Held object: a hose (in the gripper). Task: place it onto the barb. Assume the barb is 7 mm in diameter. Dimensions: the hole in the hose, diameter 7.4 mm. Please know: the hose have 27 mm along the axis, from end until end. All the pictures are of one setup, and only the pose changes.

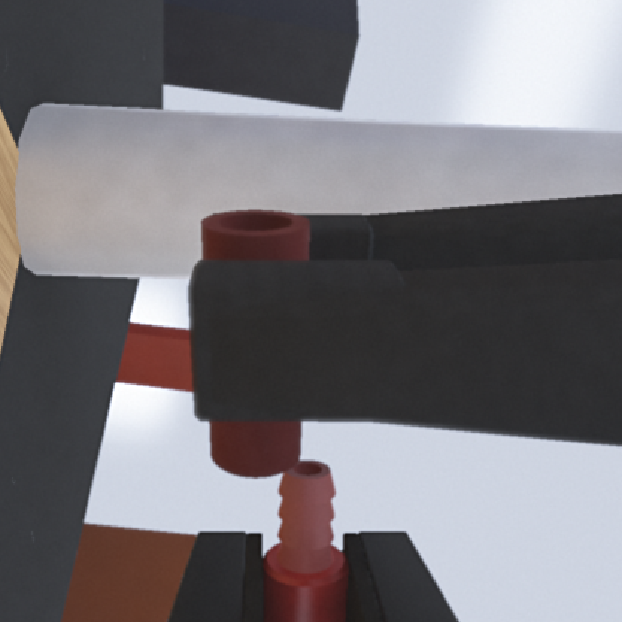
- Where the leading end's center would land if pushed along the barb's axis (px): (255, 470)

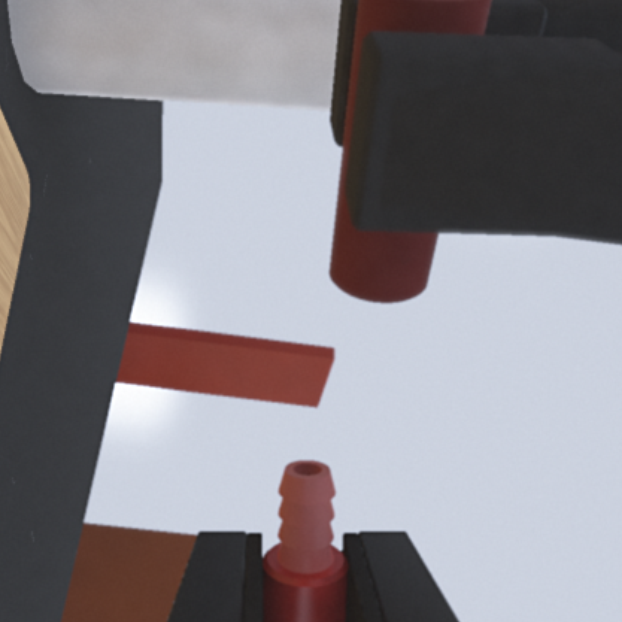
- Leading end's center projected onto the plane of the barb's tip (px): (366, 467)

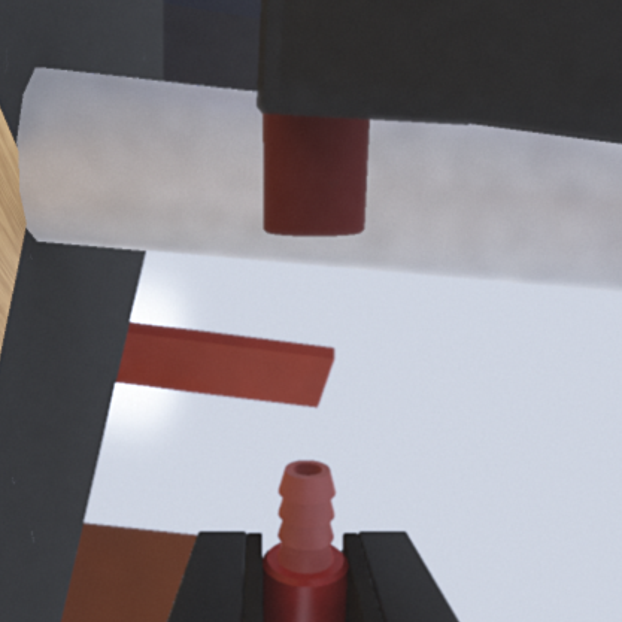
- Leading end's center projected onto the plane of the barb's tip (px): (307, 468)

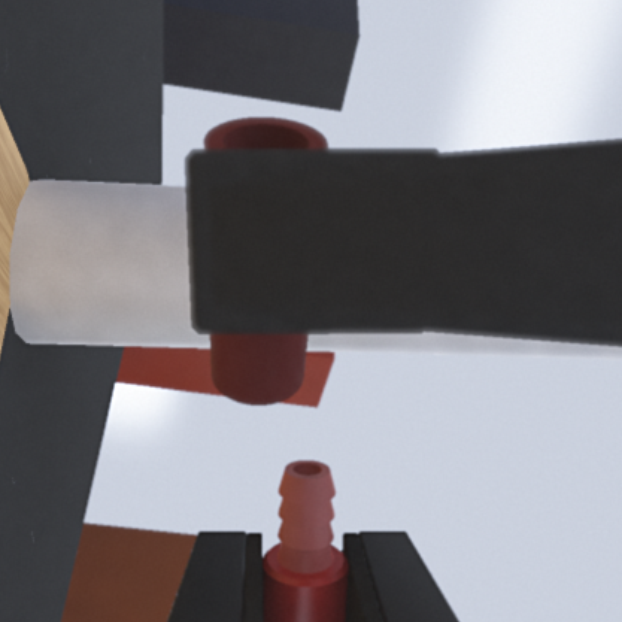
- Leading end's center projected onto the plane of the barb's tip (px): (257, 466)
